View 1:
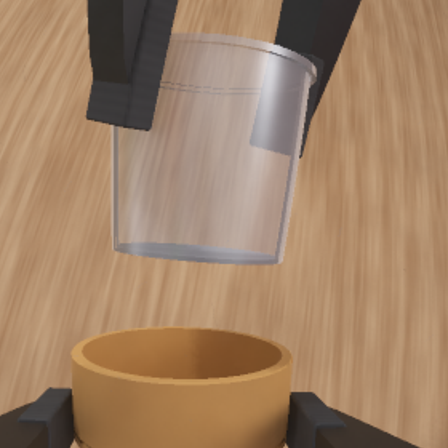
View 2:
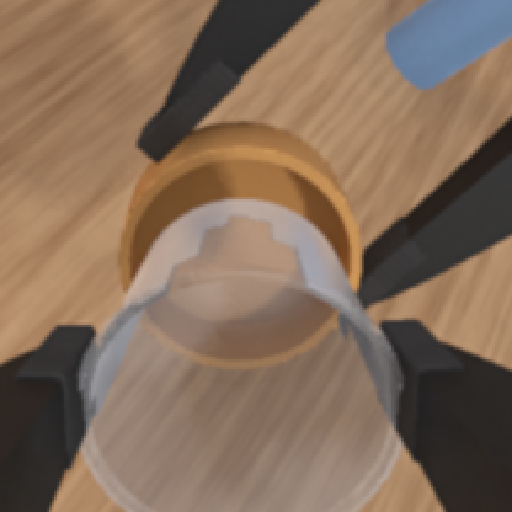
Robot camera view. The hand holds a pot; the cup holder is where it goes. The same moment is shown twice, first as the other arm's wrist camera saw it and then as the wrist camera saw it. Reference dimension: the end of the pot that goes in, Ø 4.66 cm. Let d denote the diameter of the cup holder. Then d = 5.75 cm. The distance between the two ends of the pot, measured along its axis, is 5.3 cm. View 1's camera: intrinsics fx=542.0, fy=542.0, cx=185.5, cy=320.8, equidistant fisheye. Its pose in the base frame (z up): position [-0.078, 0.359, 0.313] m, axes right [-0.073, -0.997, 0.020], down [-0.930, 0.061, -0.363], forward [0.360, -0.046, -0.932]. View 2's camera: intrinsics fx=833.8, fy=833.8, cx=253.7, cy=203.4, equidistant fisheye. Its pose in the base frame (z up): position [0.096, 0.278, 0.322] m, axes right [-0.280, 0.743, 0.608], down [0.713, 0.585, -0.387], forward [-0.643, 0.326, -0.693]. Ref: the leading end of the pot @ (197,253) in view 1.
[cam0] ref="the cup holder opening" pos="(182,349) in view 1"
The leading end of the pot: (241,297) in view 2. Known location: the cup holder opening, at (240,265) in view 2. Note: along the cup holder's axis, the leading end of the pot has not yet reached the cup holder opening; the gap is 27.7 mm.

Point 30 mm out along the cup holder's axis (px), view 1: (184,244)
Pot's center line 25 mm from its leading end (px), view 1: (204,162)
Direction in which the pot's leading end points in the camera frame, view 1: [-0.07, 0.98, 0.21]
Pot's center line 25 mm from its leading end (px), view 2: (241,349)
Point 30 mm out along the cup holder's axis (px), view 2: (244,320)
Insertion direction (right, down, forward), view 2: [-0.04, -0.35, 0.94]
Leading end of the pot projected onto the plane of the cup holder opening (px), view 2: (239,248)
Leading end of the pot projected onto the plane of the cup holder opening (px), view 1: (194,352)
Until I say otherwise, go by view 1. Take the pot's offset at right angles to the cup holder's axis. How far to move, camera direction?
3.0 mm away from the camera.
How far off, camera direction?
3.0 mm too close to the camera.
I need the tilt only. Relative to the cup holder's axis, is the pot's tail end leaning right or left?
Right
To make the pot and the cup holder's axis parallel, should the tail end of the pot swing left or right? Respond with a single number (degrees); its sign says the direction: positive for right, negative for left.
-3.0
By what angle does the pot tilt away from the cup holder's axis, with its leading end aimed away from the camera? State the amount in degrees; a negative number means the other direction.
0.5
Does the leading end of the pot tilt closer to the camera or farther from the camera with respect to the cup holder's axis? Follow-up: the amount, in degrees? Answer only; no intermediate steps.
0.5° farther
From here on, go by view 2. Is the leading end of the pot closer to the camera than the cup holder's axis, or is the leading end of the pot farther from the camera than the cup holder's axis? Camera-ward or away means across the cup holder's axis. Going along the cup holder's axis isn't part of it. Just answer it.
Closer
